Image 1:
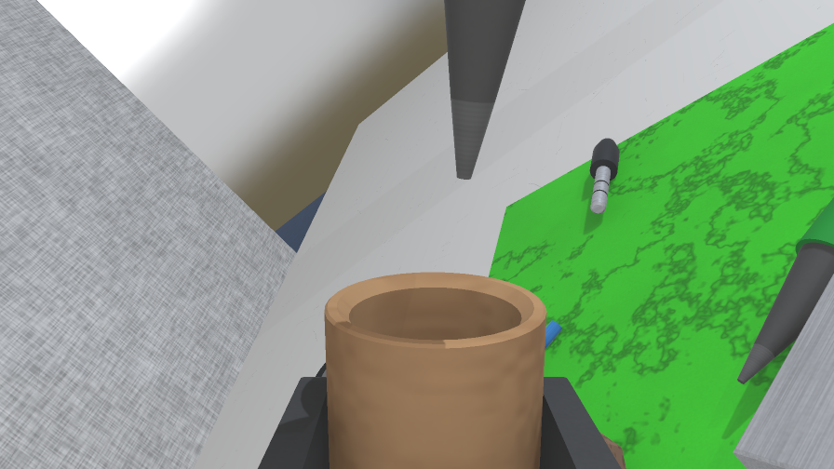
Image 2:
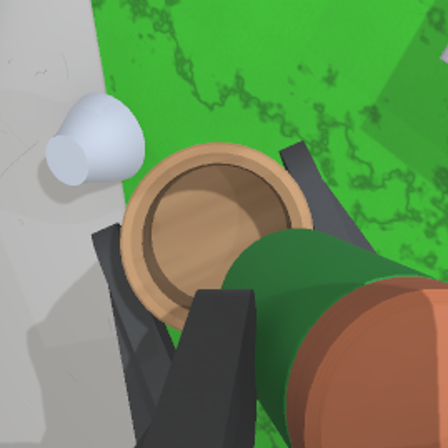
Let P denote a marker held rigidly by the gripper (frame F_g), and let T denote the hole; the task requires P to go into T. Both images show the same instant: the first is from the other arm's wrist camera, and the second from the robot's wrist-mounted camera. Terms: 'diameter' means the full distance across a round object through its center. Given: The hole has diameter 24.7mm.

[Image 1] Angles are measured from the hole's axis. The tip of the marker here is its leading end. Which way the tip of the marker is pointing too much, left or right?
It points too much to the left.
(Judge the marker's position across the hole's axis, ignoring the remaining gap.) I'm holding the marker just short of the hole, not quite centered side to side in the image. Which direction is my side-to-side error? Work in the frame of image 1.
Rightward.
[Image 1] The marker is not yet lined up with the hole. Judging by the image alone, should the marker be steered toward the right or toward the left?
Toward the left
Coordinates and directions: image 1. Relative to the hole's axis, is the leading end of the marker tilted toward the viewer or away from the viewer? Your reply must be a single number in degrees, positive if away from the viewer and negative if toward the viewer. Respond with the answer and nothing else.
4
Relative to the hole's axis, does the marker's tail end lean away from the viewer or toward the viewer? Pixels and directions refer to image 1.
toward
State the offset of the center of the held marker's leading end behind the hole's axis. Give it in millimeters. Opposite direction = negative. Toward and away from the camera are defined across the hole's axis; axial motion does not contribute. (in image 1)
-5.7
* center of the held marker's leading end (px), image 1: [463, 177]
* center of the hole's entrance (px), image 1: [435, 302]
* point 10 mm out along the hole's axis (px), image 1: [435, 234]
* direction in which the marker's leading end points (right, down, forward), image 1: [-0.09, 0.95, 0.31]
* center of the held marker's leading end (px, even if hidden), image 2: [253, 272]
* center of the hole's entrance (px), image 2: [217, 239]
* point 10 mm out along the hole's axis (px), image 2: [216, 242]
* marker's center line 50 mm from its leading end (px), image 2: [312, 321]
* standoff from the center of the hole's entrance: 19.0 mm
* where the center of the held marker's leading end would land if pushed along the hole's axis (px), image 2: [251, 263]
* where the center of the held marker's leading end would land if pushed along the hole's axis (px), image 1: [461, 317]
